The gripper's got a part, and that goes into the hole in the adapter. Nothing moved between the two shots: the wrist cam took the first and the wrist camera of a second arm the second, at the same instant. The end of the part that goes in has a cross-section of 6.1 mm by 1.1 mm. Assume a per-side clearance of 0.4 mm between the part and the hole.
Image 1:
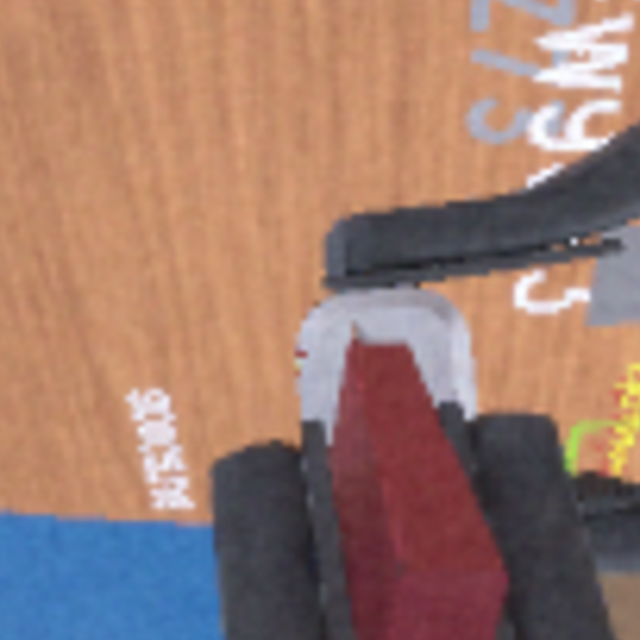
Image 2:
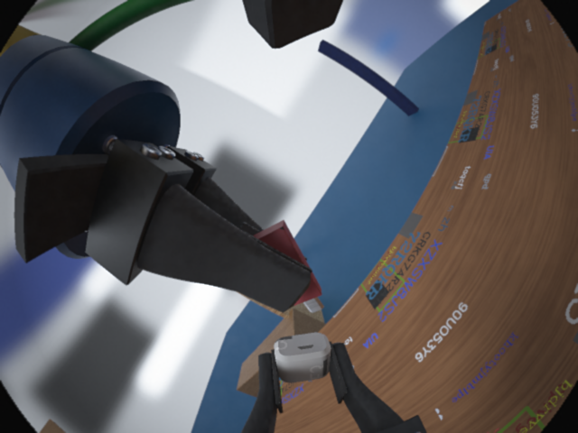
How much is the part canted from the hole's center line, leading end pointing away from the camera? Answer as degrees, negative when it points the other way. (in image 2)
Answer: +8

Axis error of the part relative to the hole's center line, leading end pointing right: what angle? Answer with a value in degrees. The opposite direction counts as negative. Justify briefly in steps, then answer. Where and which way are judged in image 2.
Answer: Leading end at [317, 310]
30 mm back along its center line: [276, 253]
If it were straight, that would be at [315, 238]
The difference has a component of 39.2 px left
At about 3.03 px/mm, that's 39.2 / 3.03 = 12.9 mm
Its back end leans asin(12.9 / 30) = 25° that way, so its leading end points right
Final answer: +25

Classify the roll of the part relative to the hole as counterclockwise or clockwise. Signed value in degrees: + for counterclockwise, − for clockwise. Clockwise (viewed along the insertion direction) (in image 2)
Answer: -12

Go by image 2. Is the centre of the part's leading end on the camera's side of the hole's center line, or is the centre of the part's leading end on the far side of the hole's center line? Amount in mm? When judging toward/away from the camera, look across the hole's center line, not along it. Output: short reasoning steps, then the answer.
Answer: Leading end at [317, 310], hole at [306, 347]
Gap along the axis ≈ 15.4 mm
Pushed straight in, it lands at [317, 336]
Its miss has a component of 9.9 px away from the camera
Scale that way ≈ 1.64 px/mm
Offset = 9.9 / 1.64 = 6.0 mm
Final answer: Far side, 6.0 mm
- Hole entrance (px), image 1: [416, 398]
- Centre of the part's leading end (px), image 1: [354, 353]
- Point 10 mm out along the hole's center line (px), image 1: [423, 409]
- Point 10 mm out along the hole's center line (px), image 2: [305, 330]
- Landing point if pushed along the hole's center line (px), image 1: [351, 343]

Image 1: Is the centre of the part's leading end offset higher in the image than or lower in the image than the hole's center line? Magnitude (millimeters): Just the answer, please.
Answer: Higher, 5.3 mm
